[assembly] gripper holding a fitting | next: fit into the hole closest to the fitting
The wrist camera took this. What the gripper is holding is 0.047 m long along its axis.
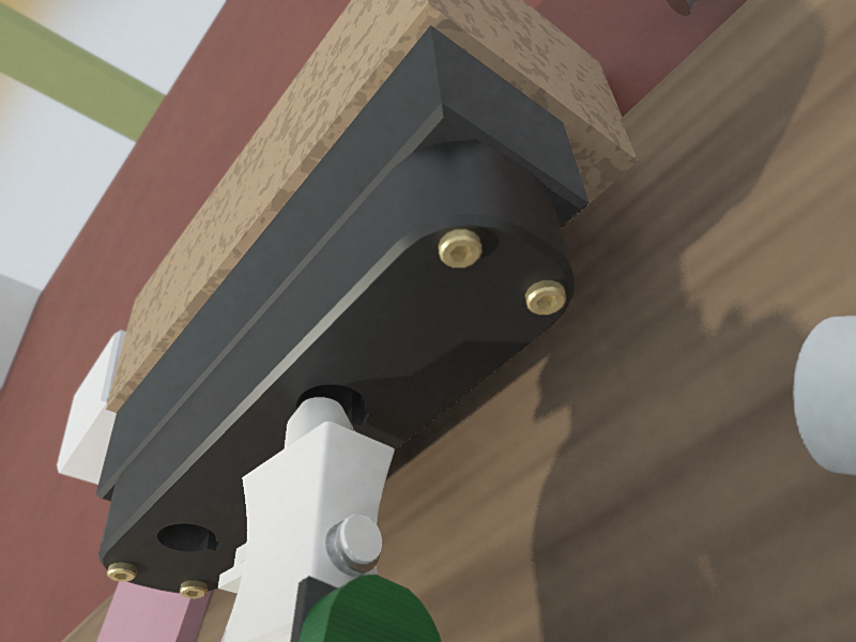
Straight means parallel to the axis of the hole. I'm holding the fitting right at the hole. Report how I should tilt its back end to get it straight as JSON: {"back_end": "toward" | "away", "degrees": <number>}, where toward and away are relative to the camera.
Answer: {"back_end": "toward", "degrees": 5}
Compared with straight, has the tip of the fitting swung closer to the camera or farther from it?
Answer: closer
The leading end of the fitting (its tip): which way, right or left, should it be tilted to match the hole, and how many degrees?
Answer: Left, 3°
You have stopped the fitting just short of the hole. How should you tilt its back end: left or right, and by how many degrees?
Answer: Right, 3°
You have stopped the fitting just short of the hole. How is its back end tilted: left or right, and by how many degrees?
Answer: Left, 3°
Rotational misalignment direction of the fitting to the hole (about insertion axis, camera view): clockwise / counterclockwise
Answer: clockwise
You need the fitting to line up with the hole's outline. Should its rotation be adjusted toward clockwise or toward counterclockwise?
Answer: It should be adjusted toward counterclockwise.
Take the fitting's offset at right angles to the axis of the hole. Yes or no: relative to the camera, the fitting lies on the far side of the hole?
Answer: No
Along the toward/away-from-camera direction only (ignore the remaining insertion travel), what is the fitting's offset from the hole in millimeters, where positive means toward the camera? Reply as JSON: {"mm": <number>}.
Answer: {"mm": 1}
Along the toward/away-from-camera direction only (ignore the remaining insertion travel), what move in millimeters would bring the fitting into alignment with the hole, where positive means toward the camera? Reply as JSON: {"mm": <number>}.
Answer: {"mm": -1}
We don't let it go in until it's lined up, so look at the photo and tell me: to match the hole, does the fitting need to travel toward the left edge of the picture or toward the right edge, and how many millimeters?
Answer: Toward the right edge, 1 mm
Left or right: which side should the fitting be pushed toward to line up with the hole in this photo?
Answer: right
